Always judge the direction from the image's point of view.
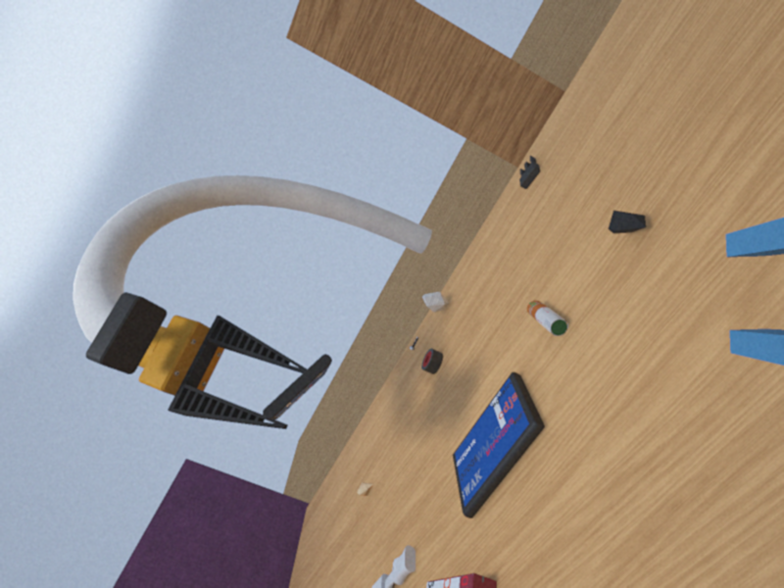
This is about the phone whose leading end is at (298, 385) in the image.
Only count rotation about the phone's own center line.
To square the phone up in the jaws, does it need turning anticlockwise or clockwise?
Anticlockwise
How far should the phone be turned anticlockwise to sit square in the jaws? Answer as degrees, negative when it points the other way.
25
